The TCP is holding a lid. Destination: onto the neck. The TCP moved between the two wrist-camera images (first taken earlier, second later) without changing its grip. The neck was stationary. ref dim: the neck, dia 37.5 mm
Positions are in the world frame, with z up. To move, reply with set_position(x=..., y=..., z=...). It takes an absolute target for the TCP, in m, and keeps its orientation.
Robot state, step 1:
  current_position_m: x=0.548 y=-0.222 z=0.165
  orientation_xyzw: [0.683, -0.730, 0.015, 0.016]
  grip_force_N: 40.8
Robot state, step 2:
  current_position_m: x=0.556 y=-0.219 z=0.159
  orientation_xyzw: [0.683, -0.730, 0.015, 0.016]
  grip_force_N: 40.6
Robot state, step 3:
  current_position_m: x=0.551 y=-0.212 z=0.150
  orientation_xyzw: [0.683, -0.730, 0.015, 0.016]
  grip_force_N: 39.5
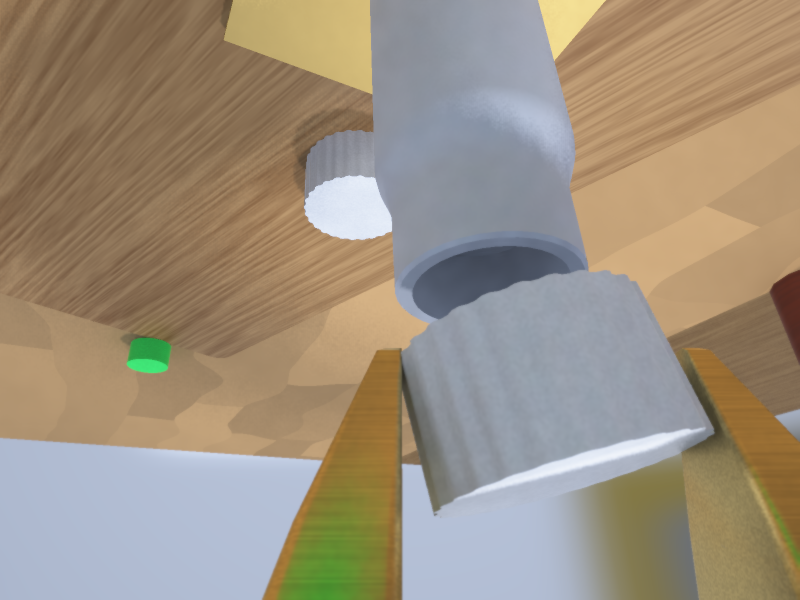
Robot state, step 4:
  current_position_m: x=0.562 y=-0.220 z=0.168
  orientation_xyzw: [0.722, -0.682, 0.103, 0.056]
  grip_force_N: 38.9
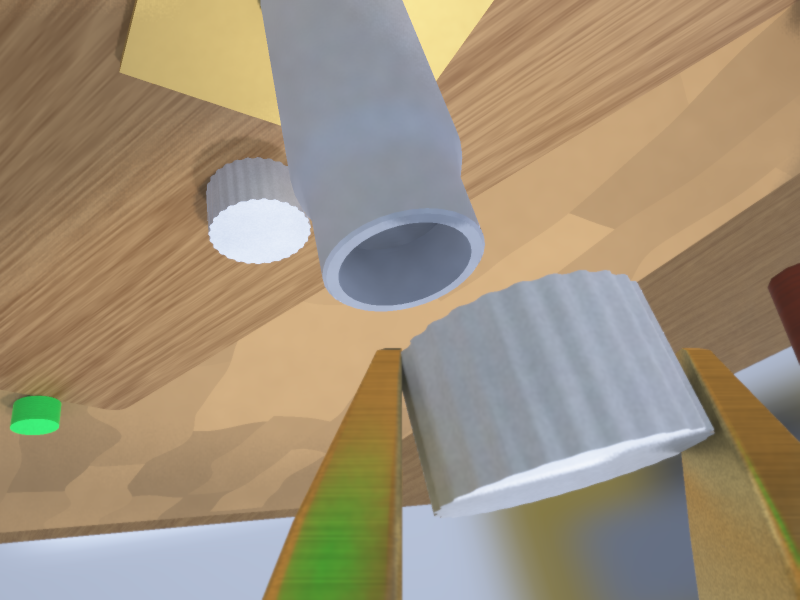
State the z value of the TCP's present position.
0.168 m
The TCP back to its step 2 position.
set_position(x=0.556, y=-0.219, z=0.159)
